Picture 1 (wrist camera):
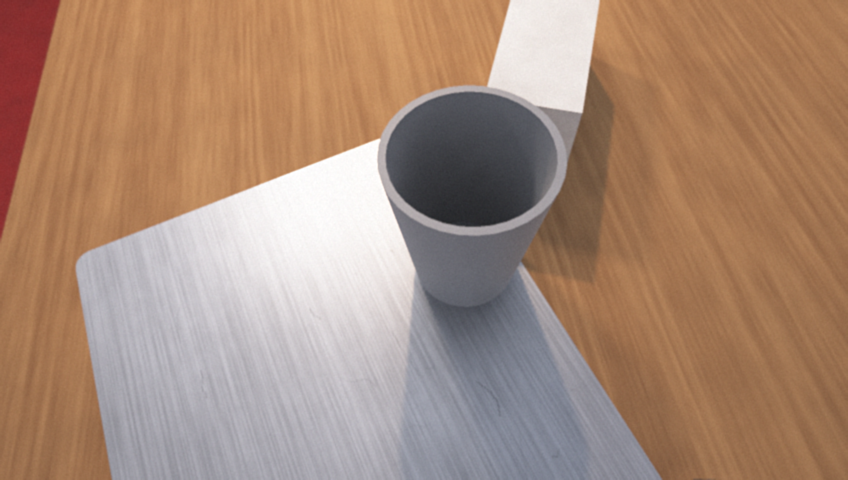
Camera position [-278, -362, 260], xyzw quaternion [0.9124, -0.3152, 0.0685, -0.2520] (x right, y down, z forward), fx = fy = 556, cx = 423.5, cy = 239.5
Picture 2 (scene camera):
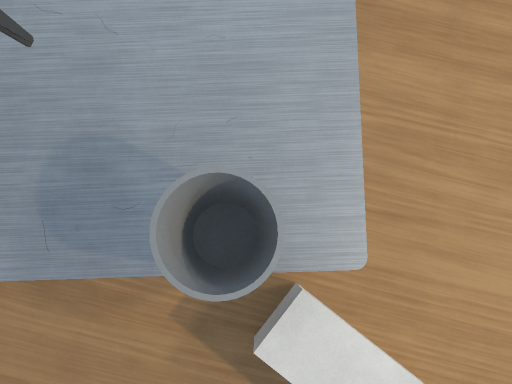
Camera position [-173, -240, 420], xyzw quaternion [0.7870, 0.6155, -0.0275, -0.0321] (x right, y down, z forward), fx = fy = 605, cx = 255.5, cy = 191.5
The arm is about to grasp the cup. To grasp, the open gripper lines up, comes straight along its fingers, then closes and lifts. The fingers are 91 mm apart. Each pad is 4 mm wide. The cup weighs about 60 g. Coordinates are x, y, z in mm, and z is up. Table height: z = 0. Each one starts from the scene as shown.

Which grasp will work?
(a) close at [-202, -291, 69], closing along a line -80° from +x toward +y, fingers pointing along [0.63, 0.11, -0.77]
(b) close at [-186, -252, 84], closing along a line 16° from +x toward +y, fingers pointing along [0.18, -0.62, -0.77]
(b)

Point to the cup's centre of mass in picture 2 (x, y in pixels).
[221, 234]
